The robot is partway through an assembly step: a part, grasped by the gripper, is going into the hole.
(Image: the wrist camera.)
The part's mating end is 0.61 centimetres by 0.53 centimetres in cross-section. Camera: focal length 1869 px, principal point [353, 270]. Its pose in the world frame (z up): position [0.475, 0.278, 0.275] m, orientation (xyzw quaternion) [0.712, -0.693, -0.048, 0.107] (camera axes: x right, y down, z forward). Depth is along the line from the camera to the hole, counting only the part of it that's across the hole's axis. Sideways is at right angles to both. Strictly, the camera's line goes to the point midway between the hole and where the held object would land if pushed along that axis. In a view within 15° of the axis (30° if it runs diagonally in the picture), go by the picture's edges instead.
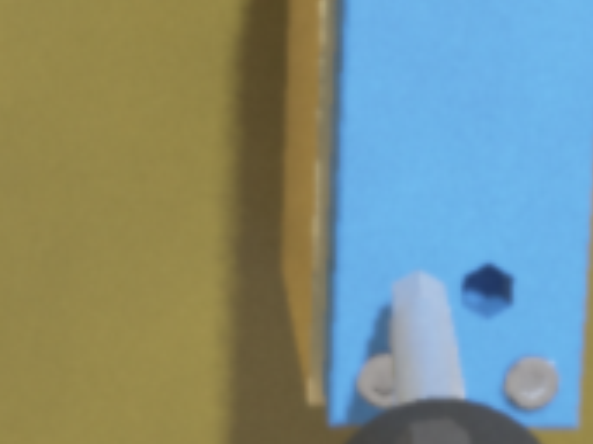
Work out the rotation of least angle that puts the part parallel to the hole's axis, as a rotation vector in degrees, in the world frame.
[4, 4, 0]
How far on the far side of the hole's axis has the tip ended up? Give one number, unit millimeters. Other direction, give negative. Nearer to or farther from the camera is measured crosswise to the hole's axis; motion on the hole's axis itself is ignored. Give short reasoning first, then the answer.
Tip at [418, 297], hole at [487, 291]
Gap along the axis ≈ 6.1 mm
Pushed straight in, it lands at [411, 283]
Its miss has a component of 44.2 px toward the camera
Scale that way ≈ 9.18 px/mm
Offset = 44.2 / 9.18 = 4.8 mm
Answer: -4.8
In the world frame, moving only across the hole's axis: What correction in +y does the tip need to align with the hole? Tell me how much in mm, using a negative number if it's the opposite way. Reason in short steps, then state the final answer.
Move right ≈ 6.6 mm, along [0.52, -0.85, 0.00]
Move away from the camera ≈ 4.8 mm, along [-0.85, -0.52, 0.00]
y: 6.6 × -0.85 + 4.8 × -0.52 = -8.1 mm
Answer: -8.1
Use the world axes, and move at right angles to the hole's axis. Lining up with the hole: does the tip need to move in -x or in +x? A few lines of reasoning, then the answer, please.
Move right ≈ 6.6 mm, along [0.52, -0.85, 0.00]
Move away from the camera ≈ 4.8 mm, along [-0.85, -0.52, 0.00]
x: 6.6 × 0.52 + 4.8 × -0.85 = -0.6 mm
Answer: -x
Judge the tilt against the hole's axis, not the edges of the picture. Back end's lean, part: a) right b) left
b
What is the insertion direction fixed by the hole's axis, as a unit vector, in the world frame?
[0.00, 0.00, -1.00]
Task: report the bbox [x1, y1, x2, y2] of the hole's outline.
[461, 263, 514, 318]
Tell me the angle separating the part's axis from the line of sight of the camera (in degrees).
17
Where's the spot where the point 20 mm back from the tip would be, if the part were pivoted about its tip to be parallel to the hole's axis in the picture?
[442, 348]
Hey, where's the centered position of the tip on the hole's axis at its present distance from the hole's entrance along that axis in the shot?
[496, 304]
